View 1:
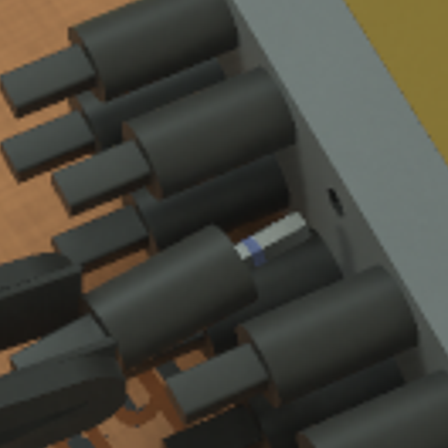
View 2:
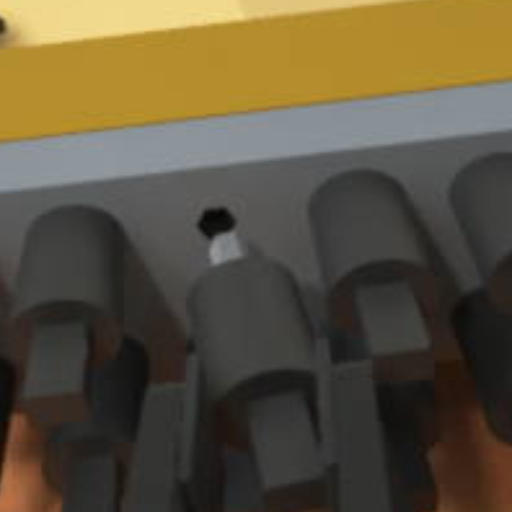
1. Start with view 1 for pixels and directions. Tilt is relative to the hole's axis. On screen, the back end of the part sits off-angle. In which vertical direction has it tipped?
Down
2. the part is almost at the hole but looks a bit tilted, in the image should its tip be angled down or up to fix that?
its tip should be angled down.
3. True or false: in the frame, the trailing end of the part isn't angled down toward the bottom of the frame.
False
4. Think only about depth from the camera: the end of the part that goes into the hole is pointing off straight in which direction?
Away from the camera
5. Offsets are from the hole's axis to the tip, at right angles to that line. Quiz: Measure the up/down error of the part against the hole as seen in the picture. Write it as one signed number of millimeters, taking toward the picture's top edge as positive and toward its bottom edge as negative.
-1 mm
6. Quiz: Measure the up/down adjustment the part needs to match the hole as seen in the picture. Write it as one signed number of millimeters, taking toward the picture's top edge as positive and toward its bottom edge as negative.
+1 mm
